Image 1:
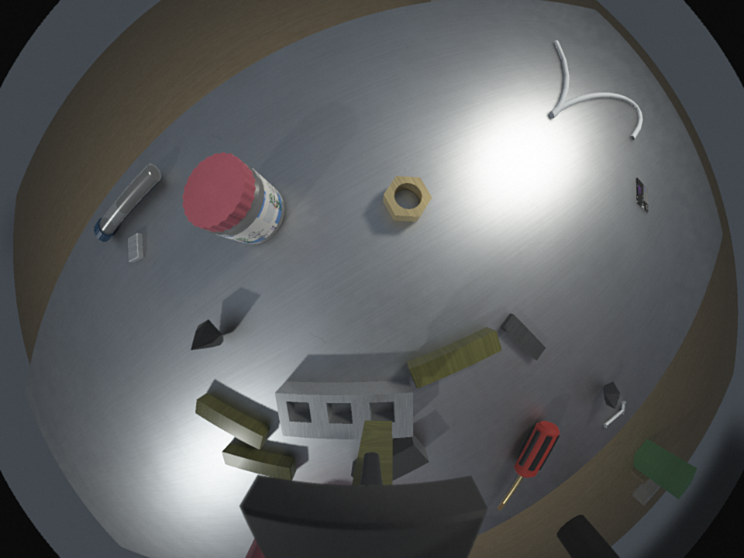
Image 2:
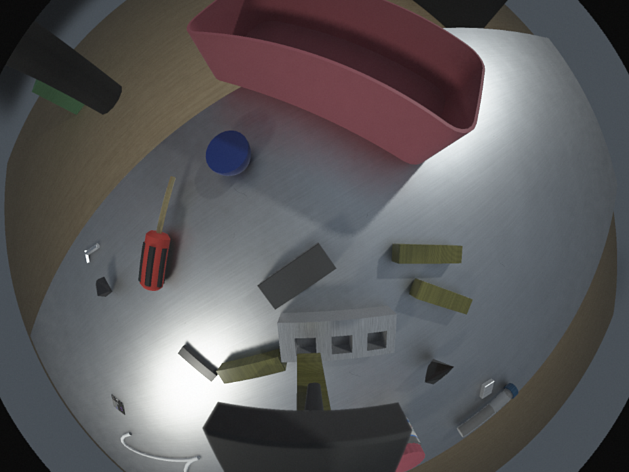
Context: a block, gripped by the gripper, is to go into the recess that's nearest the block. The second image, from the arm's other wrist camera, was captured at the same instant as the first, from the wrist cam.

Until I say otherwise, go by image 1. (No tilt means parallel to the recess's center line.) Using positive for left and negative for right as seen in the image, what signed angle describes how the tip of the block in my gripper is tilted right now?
-2.9°
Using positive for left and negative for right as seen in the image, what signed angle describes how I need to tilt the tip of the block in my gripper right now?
2.9°
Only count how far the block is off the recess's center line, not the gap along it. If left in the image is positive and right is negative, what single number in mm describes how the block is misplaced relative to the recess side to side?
+2.5 mm
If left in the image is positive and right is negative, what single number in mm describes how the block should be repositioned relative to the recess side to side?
-2.5 mm
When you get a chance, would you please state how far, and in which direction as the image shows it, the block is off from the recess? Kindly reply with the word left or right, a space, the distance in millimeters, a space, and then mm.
left 2.5 mm
